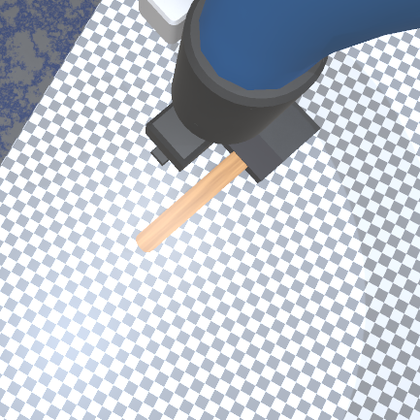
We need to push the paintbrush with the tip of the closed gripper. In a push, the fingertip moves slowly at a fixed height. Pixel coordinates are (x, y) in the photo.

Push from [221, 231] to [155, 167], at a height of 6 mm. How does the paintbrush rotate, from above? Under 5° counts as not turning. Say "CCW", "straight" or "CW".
CW
